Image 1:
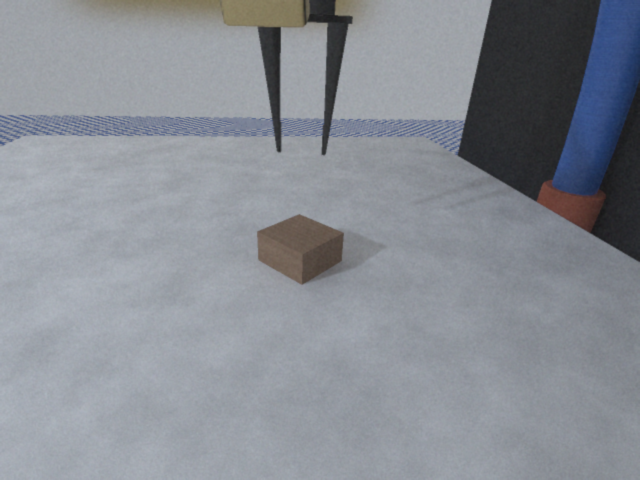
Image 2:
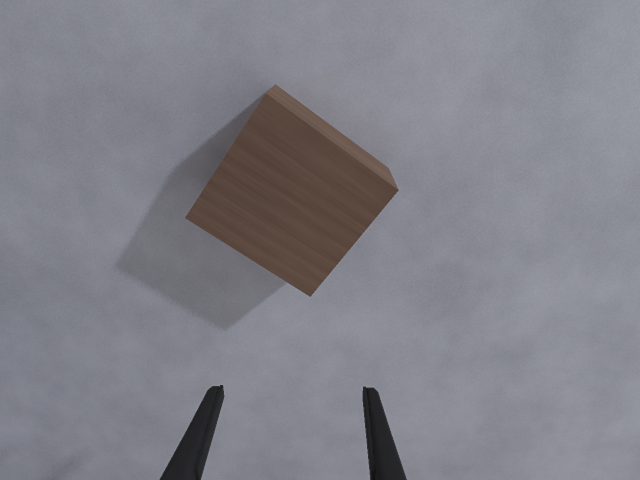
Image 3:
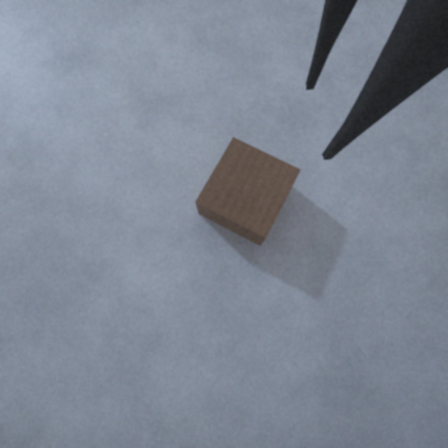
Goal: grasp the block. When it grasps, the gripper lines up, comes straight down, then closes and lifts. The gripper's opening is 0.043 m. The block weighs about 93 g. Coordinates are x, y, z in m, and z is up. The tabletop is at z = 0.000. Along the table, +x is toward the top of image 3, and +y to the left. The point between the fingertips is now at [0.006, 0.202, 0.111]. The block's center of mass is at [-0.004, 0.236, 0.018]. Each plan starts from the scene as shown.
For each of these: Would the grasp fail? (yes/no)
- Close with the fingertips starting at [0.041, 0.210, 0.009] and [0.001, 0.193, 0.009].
yes
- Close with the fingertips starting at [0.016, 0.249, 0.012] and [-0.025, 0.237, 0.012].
yes
